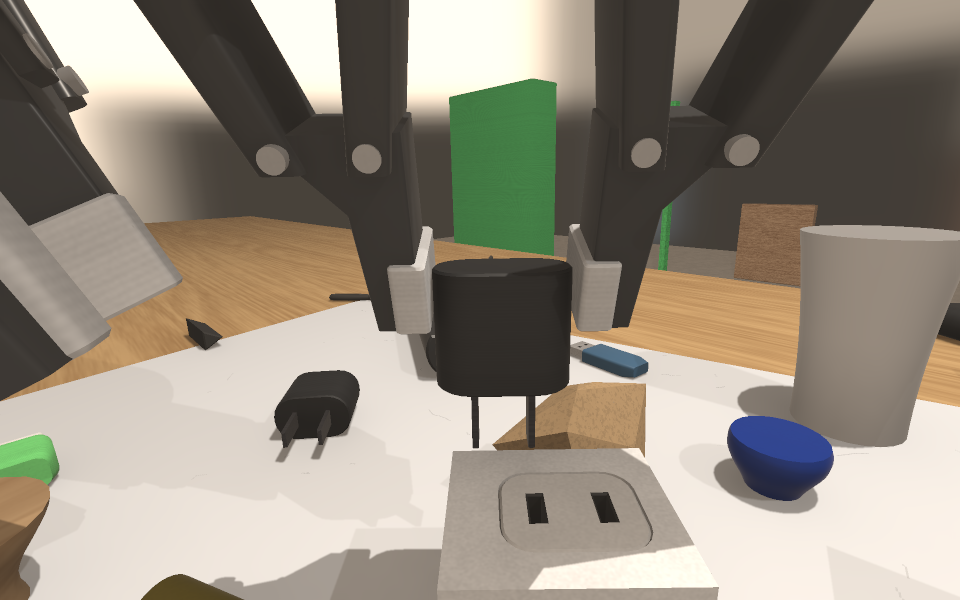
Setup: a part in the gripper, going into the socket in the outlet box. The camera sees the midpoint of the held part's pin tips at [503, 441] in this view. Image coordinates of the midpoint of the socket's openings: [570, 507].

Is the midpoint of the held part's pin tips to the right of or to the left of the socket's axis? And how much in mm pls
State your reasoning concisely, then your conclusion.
Lower end at [503, 441], socket at [570, 507]
Gap along the axis ≈ 0.2 mm
Pushed straight in, it lands at [503, 442]
Its miss has a component of 66.9 px to the left
Scale that way ≈ 4.78 px/mm
Offset = 66.9 / 4.78 = 14.0 mm
Answer: left, 14.0 mm
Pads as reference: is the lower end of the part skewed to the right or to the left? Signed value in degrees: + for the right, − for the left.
0
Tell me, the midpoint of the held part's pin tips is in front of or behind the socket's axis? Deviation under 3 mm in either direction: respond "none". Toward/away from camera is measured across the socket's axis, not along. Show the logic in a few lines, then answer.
Lower end at [503, 441], socket at [570, 507]
Gap along the axis ≈ 0.2 mm
Pushed straight in, it lands at [503, 442]
Its miss has a component of 61.0 px away from the viewer
Scale that way ≈ 2.88 px/mm
Offset = 61.0 / 2.88 = 21.2 mm
Answer: behind
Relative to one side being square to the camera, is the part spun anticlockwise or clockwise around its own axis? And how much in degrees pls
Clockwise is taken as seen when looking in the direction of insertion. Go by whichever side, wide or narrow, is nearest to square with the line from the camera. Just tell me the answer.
anticlockwise, 2°
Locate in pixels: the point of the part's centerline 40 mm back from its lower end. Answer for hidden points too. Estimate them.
[501, 274]
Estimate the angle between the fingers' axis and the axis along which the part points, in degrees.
19°
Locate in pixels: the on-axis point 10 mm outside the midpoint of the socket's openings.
[571, 460]
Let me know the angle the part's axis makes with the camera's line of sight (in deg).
58°
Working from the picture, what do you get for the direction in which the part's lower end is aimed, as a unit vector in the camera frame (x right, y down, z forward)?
[0.02, 0.97, 0.25]
